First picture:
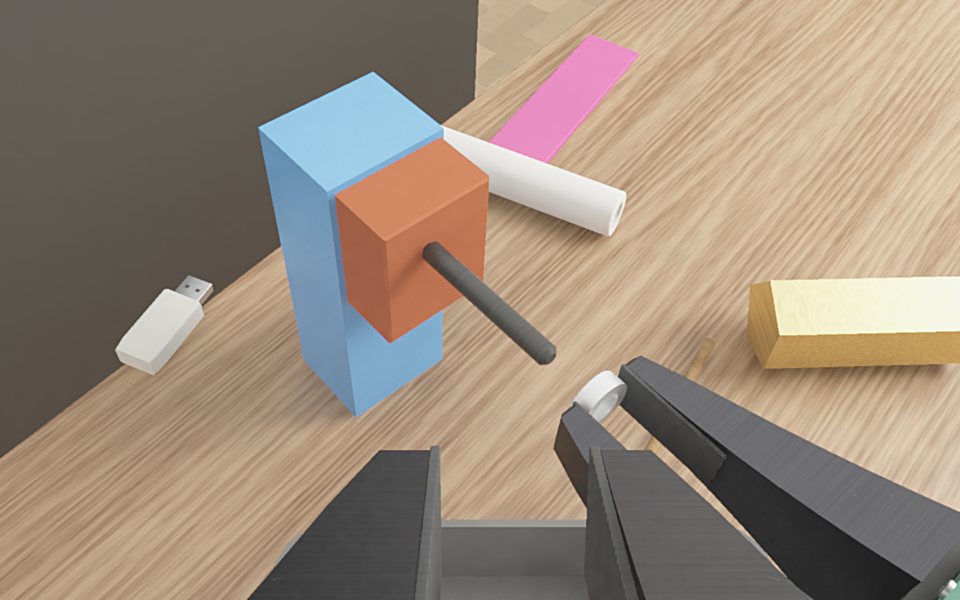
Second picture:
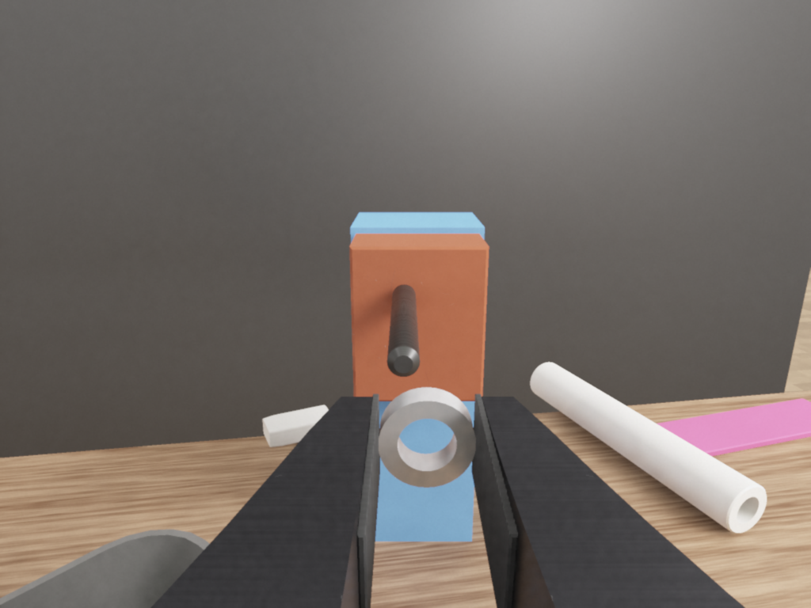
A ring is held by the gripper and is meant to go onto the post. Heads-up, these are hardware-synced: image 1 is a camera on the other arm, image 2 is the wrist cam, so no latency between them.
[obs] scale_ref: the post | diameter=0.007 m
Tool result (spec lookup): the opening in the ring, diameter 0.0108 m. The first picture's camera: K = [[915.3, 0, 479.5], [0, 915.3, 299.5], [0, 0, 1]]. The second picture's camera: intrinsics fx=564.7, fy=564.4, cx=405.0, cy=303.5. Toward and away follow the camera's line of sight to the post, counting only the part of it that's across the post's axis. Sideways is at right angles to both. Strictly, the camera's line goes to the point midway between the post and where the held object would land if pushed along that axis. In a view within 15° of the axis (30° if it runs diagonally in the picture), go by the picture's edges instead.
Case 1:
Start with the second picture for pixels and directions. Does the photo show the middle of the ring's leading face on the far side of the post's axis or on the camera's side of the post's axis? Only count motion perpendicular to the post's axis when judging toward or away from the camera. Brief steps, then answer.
The second picture: leading end at (426, 429), post at (403, 364)
The first picture: leading end at (589, 395), post at (551, 359)
Let g be the gap along the axis, d the offset away from the second picture's camera, and s the offset to the right in the second picture
s ≈ 4.1 mm
In the second picture it looks 12.3 mm out along the axis: 0.39 g + 0.92 d - 0.04 s = 12.3
In the first picture it looks 14.5 mm out along the axis: 0.93 g + 0.32 d + 0.17 s = 14.5
Solving: g = 11.9 mm, d = 8.5 mm
Answer: Far side

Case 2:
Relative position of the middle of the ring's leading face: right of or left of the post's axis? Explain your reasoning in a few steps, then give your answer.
Leading end at (426, 429), post at (403, 364)
Gap along the axis ≈ 11.9 mm
Pushed straight on, it lands at (424, 401)
Its miss has a component of 19.4 px right
Scale that way ≈ 4.76 px/mm
Offset = 19.4 / 4.76 = 4.1 mm
Answer: Right

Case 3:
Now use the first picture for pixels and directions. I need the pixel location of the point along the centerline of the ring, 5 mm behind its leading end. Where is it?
(602, 406)

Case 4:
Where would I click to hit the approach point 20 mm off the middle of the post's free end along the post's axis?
(603, 406)

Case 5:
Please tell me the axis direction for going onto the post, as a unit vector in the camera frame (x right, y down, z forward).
[-0.66, -0.60, 0.45]

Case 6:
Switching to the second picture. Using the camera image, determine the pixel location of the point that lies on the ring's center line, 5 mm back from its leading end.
(426, 442)

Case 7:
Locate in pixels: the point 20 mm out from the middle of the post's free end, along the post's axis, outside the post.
(403, 409)

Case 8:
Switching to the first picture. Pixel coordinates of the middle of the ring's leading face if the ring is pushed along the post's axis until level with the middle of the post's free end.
(559, 368)
